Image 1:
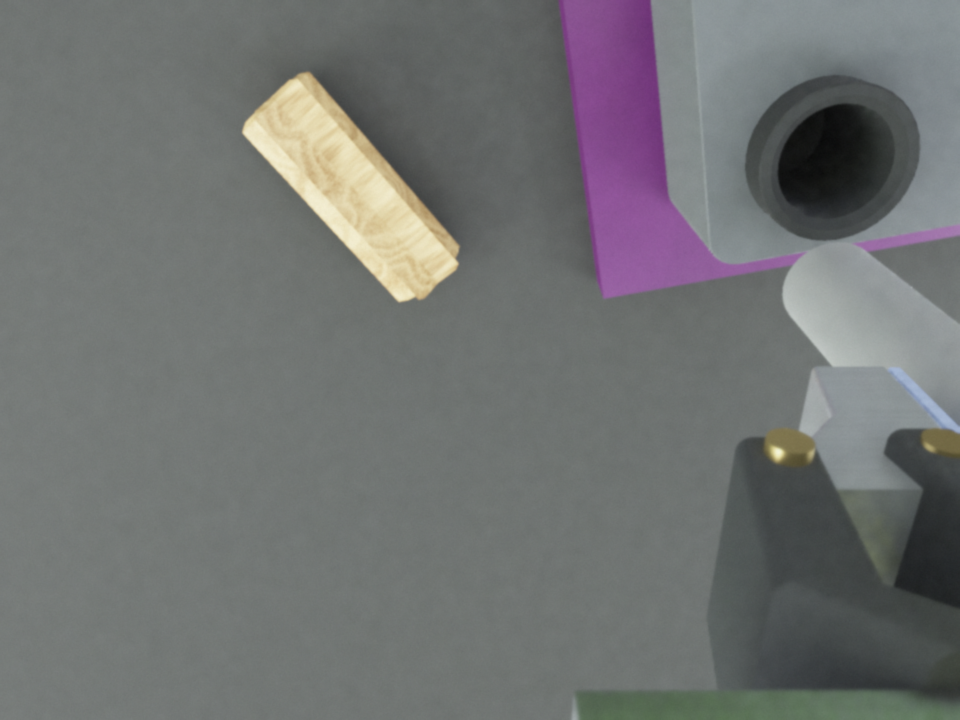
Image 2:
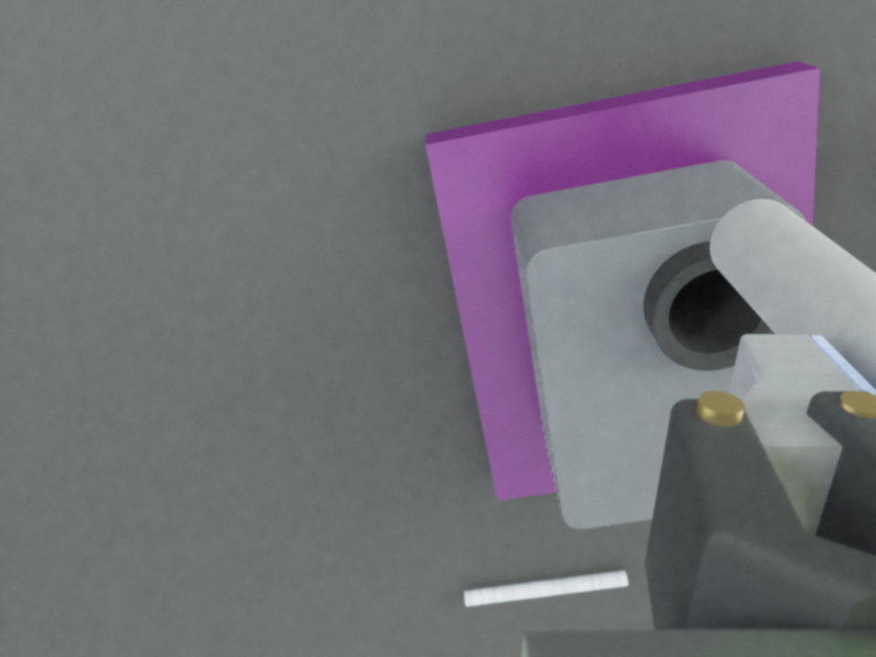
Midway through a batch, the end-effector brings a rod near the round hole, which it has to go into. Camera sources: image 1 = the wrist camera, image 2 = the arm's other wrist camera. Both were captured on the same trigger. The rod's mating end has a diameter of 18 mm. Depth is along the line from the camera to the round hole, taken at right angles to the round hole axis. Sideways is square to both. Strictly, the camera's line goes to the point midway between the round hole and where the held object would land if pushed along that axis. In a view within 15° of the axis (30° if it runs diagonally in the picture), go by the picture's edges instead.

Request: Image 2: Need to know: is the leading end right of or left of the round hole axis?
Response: right

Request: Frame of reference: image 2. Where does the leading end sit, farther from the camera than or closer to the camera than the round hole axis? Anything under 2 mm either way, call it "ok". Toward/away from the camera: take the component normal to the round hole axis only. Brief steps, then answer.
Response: Image 2: leading end at (753, 240), round hole at (718, 316)
Image 1: leading end at (829, 286), round hole at (839, 165)
Let g be the gap along the axis, d the offset away from image 2's camera, and s the offset to the right in image 2
s ≈ 15.8 mm
In image 2 it looks -9.1 mm out along the axis: 0.55 g + 0.83 d - 0.06 s = -9.1
In image 1 it looks 11.9 mm out along the axis: 0.45 g - 0.85 d - 0.28 s = 11.9
Solving: g = 7.9 mm, d = -15.0 mm
So: closer

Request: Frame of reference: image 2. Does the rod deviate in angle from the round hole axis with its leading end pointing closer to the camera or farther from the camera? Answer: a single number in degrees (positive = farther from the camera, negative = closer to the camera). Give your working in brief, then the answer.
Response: Leading end at (753, 240)
30 mm back along its center line: (821, 302)
If it were straight, that would be at (819, 302)
The difference has a component of 1.2 px farther from the camera
At about 4.8 px/mm, that's 1.2 / 4.8 = 0.2 mm
Its rear end leans asin(0.2 / 30) = 0° that way
So: 0
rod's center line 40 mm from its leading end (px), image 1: (931, 384)
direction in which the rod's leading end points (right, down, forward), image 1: [0.01, -0.45, 0.89]
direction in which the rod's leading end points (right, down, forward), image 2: [-0.01, -0.47, 0.88]
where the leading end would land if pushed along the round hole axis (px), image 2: (739, 227)
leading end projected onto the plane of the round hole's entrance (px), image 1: (814, 272)
